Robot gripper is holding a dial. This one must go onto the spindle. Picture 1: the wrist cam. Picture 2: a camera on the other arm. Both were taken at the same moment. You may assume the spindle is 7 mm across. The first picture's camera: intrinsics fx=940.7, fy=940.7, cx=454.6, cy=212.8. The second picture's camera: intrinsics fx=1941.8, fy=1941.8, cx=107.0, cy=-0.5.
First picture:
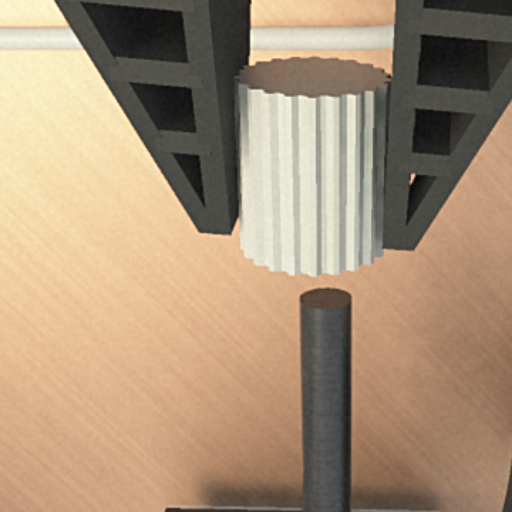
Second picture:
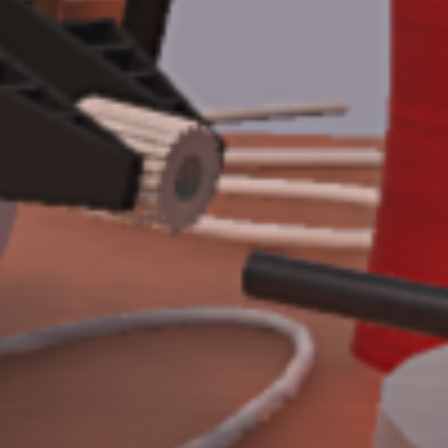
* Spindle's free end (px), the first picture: (325, 298)
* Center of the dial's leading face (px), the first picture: (315, 243)
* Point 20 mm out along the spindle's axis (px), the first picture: (324, 151)
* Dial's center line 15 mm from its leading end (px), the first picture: (314, 119)
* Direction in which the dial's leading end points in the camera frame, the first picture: [-0.05, 0.92, 0.39]
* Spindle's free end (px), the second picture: (254, 274)
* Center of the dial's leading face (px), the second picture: (189, 178)
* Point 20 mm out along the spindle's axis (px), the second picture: (142, 251)
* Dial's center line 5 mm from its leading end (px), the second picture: (162, 171)
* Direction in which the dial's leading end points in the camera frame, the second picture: [0.79, 0.17, -0.58]
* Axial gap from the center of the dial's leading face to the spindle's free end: 12.4 mm
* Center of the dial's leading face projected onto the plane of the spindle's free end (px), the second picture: (260, 191)
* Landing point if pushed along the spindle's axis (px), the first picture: (316, 339)
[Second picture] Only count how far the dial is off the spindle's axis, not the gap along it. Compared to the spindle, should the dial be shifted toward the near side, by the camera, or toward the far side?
Toward the far side, 2.6 mm.
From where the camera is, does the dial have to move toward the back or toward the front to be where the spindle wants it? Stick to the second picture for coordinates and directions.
back
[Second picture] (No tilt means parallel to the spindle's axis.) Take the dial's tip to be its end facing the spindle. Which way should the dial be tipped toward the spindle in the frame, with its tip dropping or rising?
rising
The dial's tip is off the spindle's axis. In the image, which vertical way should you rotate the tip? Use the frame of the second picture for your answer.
Up
